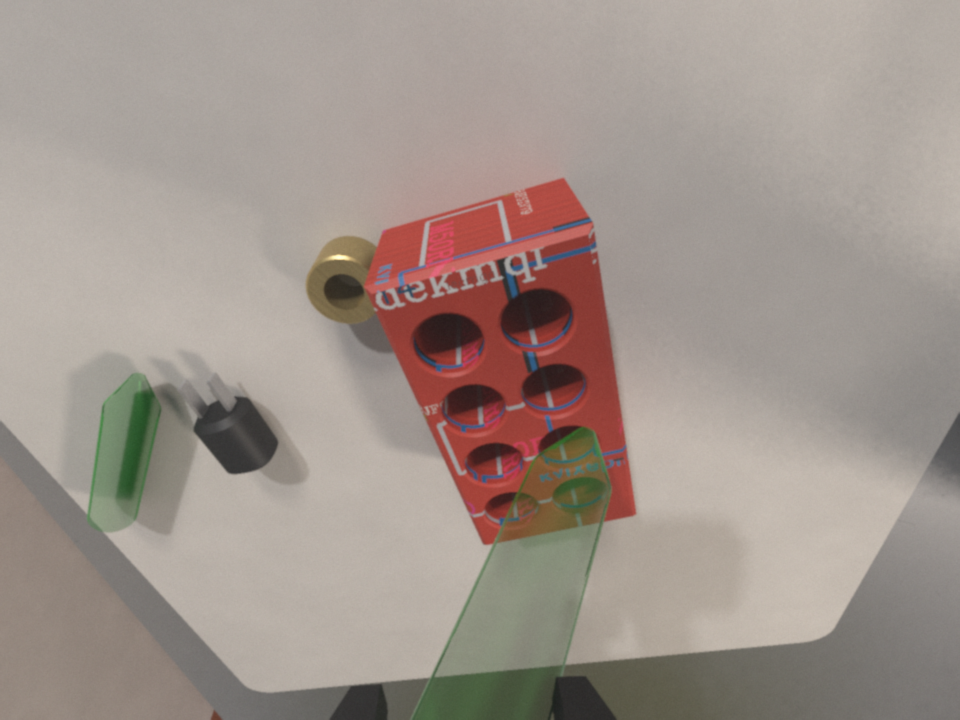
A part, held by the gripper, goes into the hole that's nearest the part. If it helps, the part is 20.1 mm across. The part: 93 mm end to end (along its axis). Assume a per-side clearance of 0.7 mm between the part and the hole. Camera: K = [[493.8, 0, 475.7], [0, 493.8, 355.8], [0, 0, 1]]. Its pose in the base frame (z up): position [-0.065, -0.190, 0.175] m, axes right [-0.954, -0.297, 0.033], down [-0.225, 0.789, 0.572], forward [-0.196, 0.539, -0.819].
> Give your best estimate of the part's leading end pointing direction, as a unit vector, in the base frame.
[-0.42, -0.11, -0.90]

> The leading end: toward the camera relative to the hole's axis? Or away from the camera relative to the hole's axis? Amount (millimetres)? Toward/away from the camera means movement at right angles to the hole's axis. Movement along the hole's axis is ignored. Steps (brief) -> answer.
Leading end at (586, 434), hole at (554, 392)
Gap along the axis ≈ 26.7 mm
Pushed straight in, it lands at (568, 374)
Its miss has a component of 14.1 px toward the camera
Scale that way ≈ 2.43 px/mm
Offset = 14.1 / 2.43 = 5.8 mm
Final answer: 5.8 mm toward

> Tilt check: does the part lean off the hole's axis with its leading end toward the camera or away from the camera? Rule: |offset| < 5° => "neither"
away

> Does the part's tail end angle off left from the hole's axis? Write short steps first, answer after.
Leading end at (586, 434)
50 mm back along its center line: (526, 597)
If it were straight, that would be at (644, 622)
The difference has a component of 107.4 px left
At about 5.3 px/mm, that's 107.4 / 5.3 = 20.3 mm
Its tail end leans asin(20.3 / 50) = 24° that way, so its leading end points right
Final answer: yes

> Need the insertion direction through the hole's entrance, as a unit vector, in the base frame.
[0.00, 0.00, -1.00]

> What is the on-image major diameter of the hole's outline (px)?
67

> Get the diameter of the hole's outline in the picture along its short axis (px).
51

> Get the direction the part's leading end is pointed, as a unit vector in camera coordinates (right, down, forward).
[0.40, -0.51, 0.76]
